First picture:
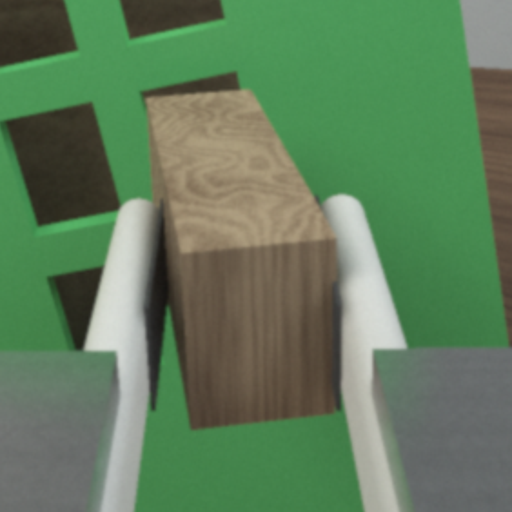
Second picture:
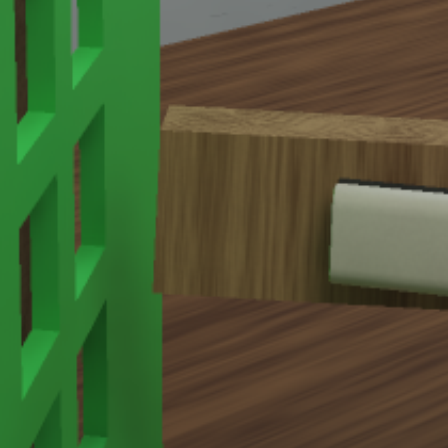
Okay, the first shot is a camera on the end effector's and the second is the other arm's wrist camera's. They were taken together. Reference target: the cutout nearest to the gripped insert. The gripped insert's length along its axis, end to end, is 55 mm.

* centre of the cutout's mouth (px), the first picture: (202, 142)
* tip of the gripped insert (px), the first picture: (201, 159)
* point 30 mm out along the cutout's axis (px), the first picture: (202, 211)
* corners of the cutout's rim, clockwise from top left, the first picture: (139, 91), (236, 70), (263, 191), (169, 210)
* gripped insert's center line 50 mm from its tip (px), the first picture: (254, 316)
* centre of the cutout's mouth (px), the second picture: (90, 199)
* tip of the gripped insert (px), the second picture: (161, 195)
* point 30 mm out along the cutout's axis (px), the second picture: (274, 213)
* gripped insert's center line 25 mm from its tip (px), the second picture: (317, 204)
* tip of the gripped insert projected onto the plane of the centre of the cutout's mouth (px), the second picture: (90, 190)
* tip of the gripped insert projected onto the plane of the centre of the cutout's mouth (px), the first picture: (201, 135)

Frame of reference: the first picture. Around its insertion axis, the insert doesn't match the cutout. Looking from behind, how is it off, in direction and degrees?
Clockwise by 10°

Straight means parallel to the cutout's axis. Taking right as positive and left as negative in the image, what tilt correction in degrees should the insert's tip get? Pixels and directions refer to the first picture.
8°

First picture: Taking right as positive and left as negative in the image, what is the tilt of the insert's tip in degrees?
-8°

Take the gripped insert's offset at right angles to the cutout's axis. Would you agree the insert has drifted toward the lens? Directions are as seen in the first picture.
Yes

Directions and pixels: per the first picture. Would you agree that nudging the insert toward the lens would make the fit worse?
Yes
